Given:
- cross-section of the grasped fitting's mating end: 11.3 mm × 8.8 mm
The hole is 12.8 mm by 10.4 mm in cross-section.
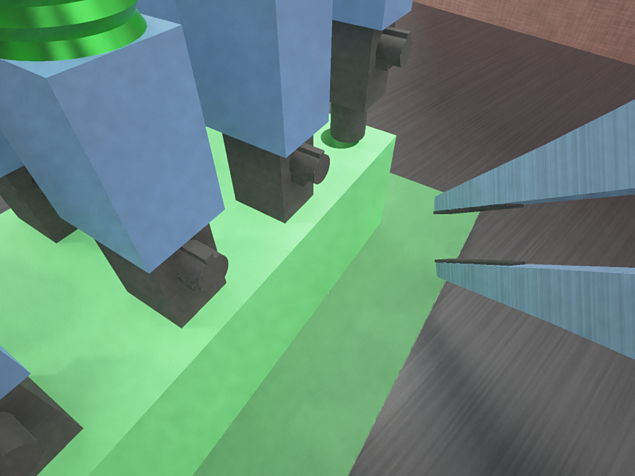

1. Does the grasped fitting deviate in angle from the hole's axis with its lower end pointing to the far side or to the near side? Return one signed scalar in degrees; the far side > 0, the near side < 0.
0
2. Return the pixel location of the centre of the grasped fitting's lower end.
[347, 133]
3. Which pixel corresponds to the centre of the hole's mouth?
[340, 137]
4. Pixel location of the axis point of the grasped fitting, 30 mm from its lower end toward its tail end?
[354, 32]
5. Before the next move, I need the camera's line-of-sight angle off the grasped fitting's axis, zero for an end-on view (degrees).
58 deg
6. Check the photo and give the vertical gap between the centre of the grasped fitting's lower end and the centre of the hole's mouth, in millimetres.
1.7 mm
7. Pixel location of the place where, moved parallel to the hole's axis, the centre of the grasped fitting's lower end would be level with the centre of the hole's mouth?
[347, 138]
